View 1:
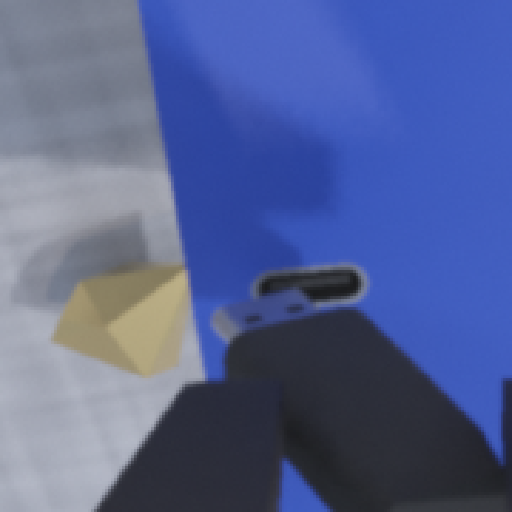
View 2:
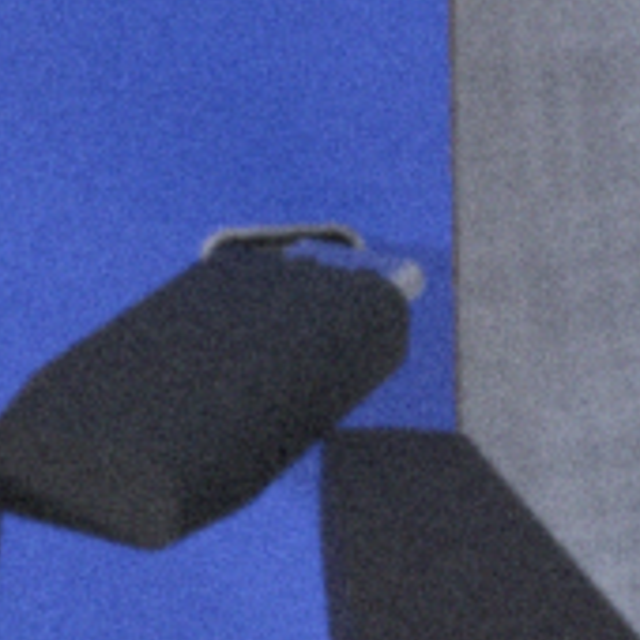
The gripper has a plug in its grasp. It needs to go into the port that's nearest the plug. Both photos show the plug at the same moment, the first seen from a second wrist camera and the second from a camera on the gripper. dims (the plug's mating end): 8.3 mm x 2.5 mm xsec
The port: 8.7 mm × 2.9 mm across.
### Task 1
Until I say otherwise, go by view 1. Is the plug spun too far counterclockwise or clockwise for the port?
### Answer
Clockwise

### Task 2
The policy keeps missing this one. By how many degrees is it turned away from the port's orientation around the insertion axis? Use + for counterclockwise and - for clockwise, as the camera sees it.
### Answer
-5°

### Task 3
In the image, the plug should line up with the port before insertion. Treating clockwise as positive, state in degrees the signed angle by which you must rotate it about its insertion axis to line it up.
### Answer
-5°

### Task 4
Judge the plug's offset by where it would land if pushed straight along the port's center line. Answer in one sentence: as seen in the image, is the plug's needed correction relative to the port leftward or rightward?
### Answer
Its needed correction is rightward.

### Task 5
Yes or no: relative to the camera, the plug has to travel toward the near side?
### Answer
Yes

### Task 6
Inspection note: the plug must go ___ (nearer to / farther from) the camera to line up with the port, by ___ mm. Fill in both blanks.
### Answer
Nearer to, 1 mm

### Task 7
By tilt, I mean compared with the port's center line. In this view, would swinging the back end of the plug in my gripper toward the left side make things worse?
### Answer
No
